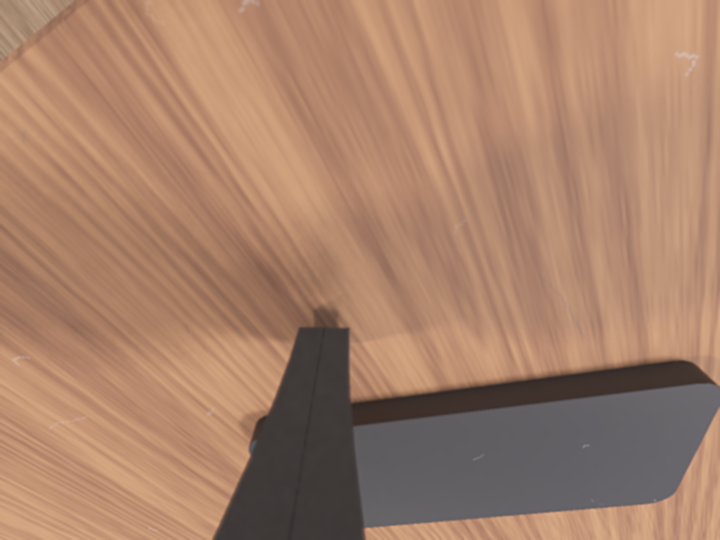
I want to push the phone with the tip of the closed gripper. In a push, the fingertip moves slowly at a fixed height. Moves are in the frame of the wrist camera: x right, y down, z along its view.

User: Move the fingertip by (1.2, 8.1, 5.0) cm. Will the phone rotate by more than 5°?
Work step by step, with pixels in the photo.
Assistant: The push goes from (325, 340) to (365, 504).
In the photo, it goes mostly down.
The center of mass is at (467, 461).
The push's line passes left of the center of mass.
Pushing down, left of the center of mass, turns it counterclockwise.
Answer: Yes

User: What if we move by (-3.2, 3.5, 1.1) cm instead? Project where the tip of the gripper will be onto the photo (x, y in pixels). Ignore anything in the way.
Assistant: (228, 443)

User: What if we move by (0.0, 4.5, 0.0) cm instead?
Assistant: (325, 499)
